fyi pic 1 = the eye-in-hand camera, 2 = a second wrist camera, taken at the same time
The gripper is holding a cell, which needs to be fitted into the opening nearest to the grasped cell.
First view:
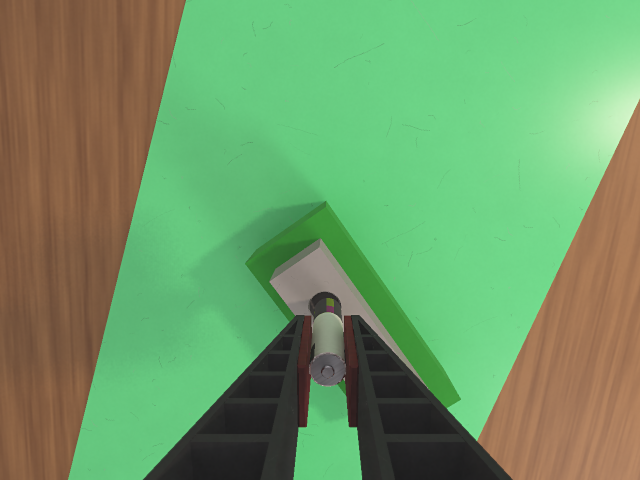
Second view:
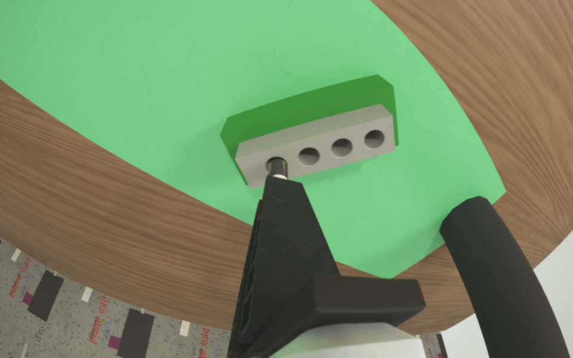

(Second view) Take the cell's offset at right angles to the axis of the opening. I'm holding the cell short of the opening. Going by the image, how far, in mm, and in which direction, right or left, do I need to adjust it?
1 mm, left

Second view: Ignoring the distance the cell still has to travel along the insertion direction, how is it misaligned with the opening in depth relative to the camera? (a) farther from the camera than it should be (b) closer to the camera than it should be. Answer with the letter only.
b

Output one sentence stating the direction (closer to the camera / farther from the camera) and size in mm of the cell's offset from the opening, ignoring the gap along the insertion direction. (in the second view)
The cell is 1 mm closer to the camera.

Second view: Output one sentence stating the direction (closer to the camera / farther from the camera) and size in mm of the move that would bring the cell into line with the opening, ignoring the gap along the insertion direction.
Move it 1 mm farther from the camera.
